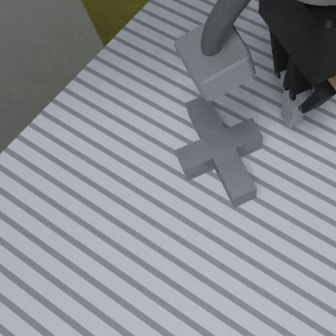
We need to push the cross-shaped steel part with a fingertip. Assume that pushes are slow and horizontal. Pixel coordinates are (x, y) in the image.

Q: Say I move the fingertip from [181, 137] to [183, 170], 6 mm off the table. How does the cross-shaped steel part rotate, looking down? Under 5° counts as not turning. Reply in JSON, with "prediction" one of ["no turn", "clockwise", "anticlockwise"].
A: {"prediction": "anticlockwise"}
